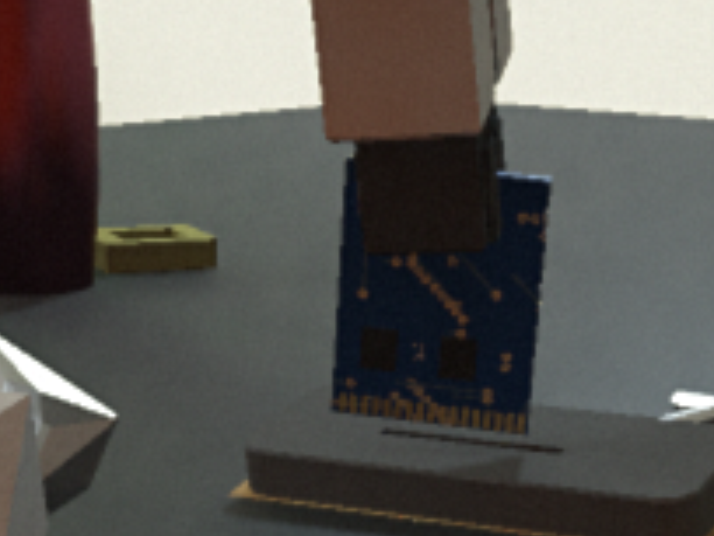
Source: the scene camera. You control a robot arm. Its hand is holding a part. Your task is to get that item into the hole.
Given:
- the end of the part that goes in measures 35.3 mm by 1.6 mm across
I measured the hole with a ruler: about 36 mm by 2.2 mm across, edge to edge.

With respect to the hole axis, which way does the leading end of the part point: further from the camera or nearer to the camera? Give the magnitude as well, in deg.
further, 6°
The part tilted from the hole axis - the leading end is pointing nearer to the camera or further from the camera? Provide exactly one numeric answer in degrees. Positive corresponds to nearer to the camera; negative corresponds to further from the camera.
-6
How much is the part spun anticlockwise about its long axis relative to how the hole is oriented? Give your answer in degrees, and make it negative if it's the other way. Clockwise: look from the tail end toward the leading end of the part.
19
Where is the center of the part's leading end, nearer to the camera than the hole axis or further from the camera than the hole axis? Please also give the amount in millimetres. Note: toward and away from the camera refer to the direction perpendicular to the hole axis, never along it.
nearer, 1.4 mm
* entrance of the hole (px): (471, 440)
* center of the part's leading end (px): (429, 422)
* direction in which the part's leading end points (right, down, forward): [-0.06, 0.91, 0.42]
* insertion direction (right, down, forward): [0.10, 0.94, 0.33]
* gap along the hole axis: 5.0 mm
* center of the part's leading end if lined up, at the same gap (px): (468, 415)
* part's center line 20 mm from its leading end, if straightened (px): (418, 317)
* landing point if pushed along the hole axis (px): (431, 447)
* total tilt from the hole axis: 10°
